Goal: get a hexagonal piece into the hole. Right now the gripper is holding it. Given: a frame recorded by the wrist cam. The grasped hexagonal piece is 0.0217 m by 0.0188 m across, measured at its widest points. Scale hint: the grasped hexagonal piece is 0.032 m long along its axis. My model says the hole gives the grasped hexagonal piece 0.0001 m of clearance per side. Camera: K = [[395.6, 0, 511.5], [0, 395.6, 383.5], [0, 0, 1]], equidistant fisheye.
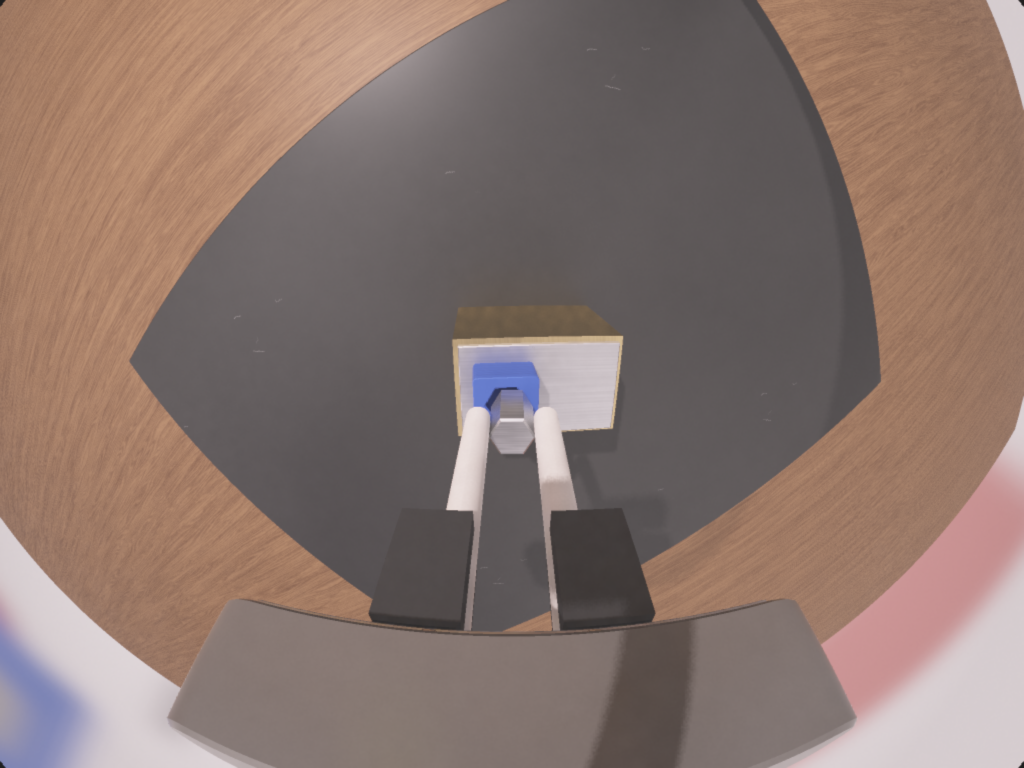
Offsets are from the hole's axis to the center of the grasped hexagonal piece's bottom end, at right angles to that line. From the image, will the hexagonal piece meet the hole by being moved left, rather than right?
Yes
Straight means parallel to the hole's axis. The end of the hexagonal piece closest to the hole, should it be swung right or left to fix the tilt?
It should be swung left.
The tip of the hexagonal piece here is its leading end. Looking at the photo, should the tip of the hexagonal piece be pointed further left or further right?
It should be pointed further left.
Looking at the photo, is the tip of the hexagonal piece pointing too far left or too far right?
It's pointing too far right.
